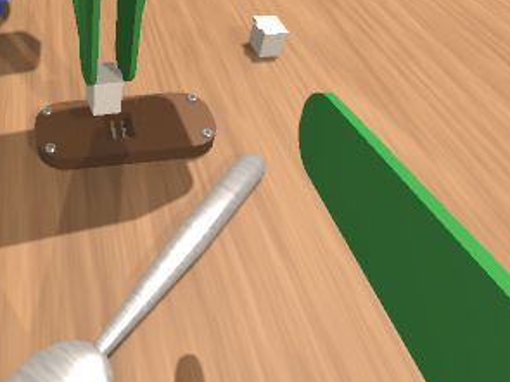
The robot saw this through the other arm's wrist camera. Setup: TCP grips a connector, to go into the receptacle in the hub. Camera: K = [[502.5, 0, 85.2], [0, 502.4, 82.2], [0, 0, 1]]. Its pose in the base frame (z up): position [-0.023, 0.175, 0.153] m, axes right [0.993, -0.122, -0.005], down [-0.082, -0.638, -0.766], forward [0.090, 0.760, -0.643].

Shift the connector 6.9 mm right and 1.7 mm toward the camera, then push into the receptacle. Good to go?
No. Tilt the connector's rear end 9° toward the camera, pivoting on its leading end. Roll it 6° clockwise, as seen from its rear end. Then make that move, and guide it straight in.
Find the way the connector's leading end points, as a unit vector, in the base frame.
[-0.04, -0.15, -0.99]
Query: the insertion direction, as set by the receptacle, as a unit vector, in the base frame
[0.00, 0.00, -1.00]
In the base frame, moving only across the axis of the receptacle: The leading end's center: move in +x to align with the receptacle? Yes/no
Yes
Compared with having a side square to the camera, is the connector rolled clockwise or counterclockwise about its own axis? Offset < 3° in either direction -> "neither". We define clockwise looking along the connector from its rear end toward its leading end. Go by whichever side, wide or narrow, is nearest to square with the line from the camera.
Counterclockwise
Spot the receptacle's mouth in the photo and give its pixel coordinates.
(118,125)
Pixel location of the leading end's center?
(102,104)
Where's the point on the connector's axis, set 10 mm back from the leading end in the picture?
(103,83)
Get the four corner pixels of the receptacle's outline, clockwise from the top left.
(102,114), (129,111), (136,137), (107,139)
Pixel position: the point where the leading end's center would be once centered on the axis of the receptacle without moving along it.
(119,108)
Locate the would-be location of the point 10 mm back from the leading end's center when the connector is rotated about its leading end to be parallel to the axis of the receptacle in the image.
(103,85)
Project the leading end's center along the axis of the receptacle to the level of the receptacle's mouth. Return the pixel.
(102,121)
